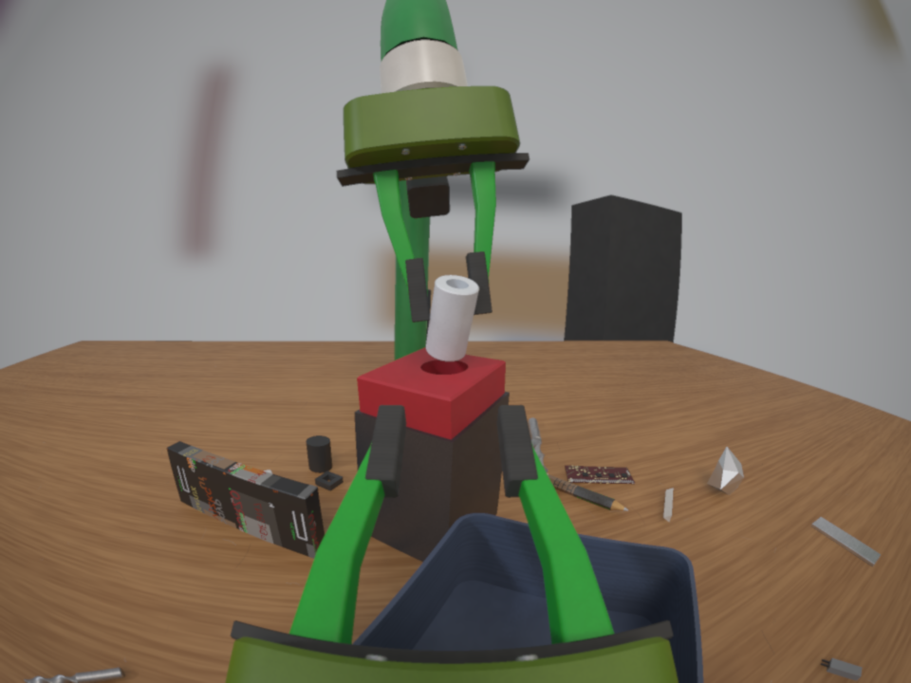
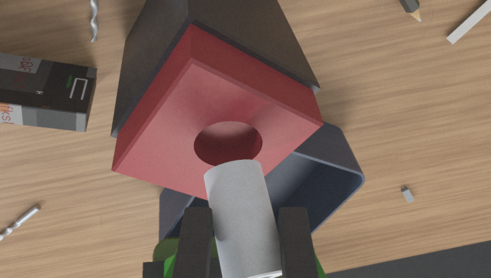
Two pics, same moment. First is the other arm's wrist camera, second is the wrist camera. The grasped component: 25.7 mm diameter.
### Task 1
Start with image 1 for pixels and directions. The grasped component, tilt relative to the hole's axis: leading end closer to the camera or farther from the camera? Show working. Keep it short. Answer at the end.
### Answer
If it were straight, the grasped component would be seen about 74° from end-on
It's seen about 57° from end-on
Its rear end leans 74 - 57 = 17° closer to the camera, so its leading end points farther from the camera
Answer: farther
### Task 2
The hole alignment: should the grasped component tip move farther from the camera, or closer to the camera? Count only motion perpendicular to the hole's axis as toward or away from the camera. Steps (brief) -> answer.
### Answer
Image 1: leading end at (445, 349), hole at (444, 366)
Image 2: leading end at (232, 171), hole at (228, 145)
Let g be the gap along the axis, d the offset away from image 1's camera, and s the offset to the right in image 1
s ≈ 1.1 mm
In image 1 it looks 11.2 mm out along the axis: 0.95 g + 0.33 d = 11.2
In image 2 it looks 11.5 mm out along the axis: 0.75 g - 0.66 d + 0.07 s = 11.5
Solving: g = 12.8 mm, d = -2.8 mm
Answer: farther
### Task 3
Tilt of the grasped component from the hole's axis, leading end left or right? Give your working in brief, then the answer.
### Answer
Leading end at (445, 349)
30 mm back along its center line: (453, 307)
If it were straight, that would be at (445, 302)
The difference has a component of 7.4 px right
At about 1.64 px/mm, that's 7.4 / 1.64 = 4.5 mm
Its rear end leans asin(4.5 / 30) = 9° that way, so its leading end points left
Answer: left
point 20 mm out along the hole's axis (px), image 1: (444, 337)
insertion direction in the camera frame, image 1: [0.01, 0.97, 0.26]
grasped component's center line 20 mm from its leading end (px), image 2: (242, 215)
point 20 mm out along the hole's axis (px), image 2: (231, 181)
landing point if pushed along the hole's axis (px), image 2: (230, 149)
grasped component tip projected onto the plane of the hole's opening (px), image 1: (446, 368)
